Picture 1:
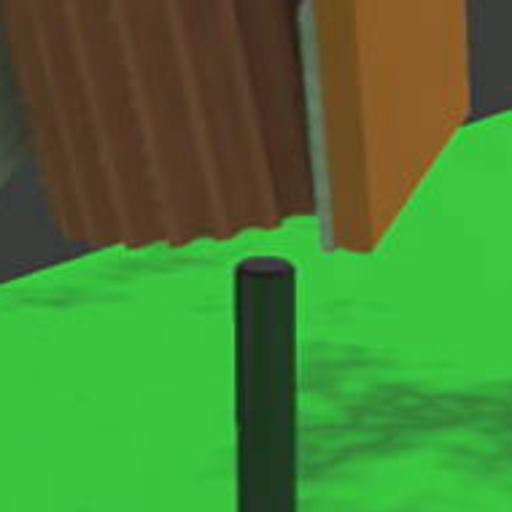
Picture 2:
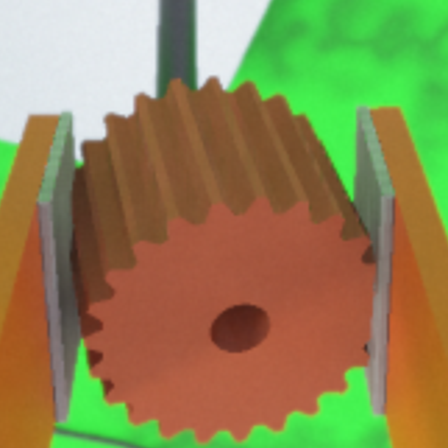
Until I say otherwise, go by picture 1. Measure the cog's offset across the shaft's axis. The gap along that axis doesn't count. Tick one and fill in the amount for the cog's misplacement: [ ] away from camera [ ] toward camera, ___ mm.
Toward camera, 1.2 mm

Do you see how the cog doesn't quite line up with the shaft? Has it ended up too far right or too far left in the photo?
It's ended up too far left.

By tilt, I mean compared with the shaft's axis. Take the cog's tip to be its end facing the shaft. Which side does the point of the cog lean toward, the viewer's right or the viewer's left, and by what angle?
The viewer's right, 12°

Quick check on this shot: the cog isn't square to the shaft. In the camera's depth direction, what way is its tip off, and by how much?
Away from the camera, 2°
